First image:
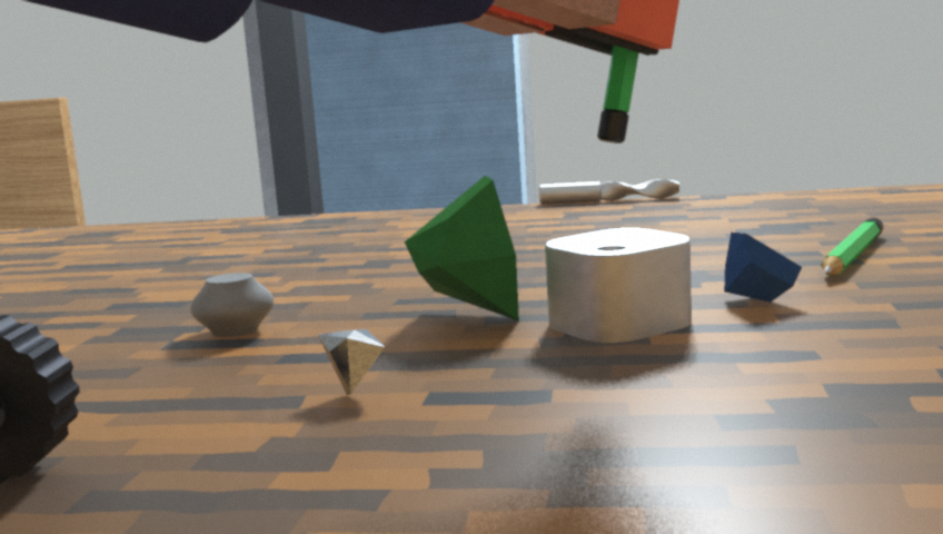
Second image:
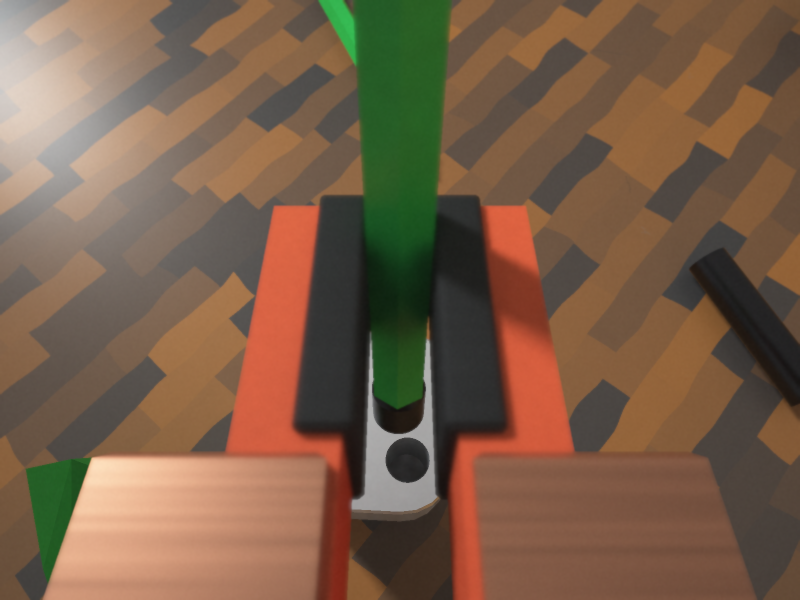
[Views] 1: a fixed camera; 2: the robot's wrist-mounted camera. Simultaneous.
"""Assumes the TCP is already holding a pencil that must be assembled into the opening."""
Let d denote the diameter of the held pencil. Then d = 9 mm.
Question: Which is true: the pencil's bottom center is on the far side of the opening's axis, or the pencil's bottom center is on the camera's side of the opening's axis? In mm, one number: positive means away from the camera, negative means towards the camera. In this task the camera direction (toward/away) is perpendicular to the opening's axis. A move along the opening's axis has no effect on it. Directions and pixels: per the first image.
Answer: 3.5
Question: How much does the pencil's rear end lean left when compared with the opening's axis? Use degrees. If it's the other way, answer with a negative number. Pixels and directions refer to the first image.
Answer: -11.7
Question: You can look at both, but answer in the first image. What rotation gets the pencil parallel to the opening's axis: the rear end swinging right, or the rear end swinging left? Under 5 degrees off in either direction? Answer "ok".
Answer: left
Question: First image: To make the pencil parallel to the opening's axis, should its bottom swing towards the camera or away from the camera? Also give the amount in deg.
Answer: away, 10.0 degrees
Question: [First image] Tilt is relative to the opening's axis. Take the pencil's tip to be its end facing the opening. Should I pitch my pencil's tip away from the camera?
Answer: Yes.
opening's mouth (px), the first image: (611, 248)
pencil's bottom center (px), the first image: (610, 141)
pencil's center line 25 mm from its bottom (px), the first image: (623, 63)
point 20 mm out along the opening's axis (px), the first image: (609, 186)
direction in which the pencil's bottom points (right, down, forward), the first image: [-0.16, 0.99, 0.06]
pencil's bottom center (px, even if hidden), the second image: (398, 413)
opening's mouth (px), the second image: (407, 459)
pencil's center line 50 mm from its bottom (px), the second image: (400, 199)
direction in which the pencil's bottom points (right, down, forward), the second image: [-0.01, 0.63, 0.78]
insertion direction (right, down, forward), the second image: [0.00, 0.40, 0.92]
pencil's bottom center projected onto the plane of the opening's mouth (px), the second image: (398, 446)
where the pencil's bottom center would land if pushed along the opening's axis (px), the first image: (614, 246)
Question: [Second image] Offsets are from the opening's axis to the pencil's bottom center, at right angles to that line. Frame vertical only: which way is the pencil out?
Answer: Toward the top
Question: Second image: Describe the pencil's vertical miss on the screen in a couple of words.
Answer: Too far up
